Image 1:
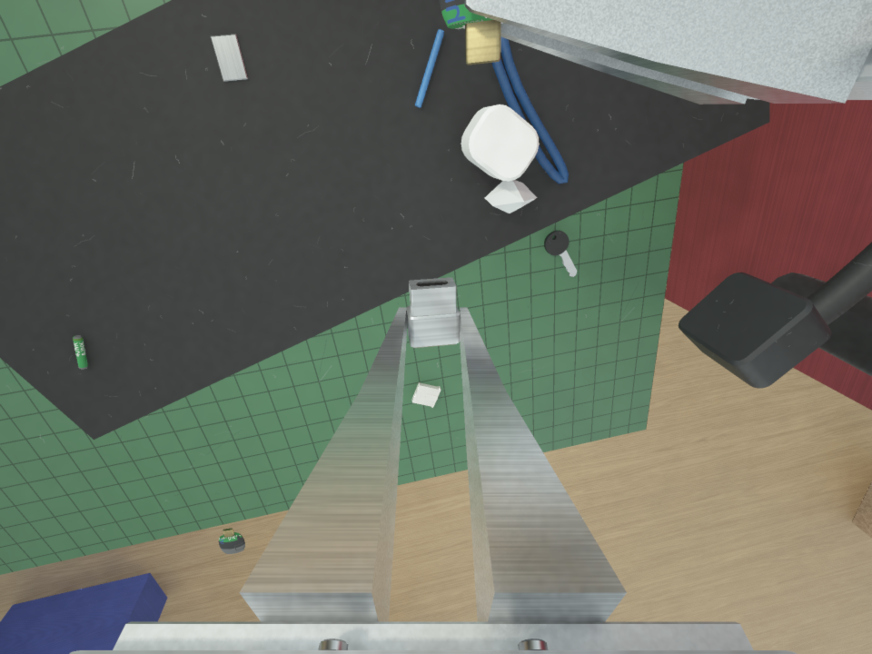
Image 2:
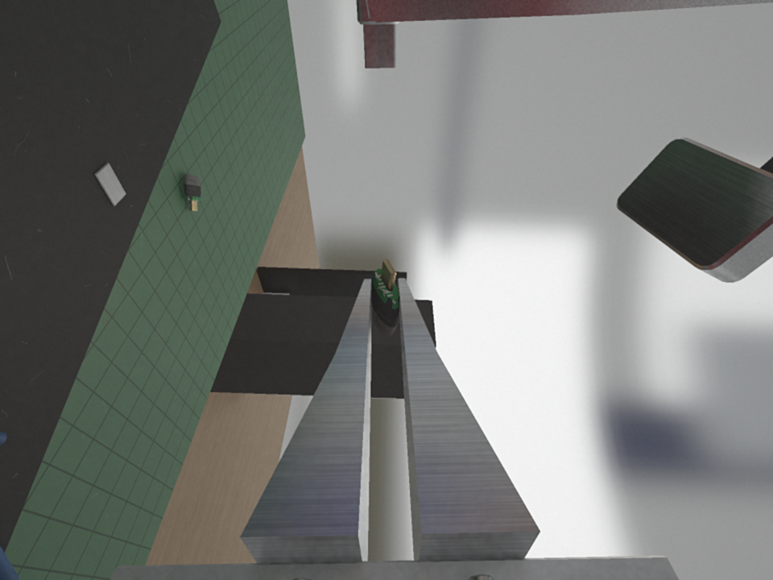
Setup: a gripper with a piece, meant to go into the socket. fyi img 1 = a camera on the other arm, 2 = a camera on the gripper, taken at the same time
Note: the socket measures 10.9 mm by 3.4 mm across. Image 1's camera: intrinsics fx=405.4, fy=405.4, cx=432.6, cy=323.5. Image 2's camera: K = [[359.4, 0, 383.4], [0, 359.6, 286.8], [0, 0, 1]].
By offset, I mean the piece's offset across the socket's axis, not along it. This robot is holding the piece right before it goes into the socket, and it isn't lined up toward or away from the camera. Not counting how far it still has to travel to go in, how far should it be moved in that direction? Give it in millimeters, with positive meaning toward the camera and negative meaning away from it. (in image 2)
-16.2 mm
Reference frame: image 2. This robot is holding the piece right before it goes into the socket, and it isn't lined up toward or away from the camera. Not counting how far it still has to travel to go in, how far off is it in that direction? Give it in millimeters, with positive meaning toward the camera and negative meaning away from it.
+16.2 mm
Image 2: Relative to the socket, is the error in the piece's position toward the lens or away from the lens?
Toward the lens
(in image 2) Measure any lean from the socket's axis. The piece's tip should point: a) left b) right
a
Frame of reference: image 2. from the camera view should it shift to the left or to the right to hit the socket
to the left
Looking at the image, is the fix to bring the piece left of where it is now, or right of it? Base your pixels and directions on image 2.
The fix is to bring it left.
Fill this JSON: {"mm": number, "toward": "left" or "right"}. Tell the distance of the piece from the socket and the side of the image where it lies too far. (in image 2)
{"mm": 2.2, "toward": "right"}
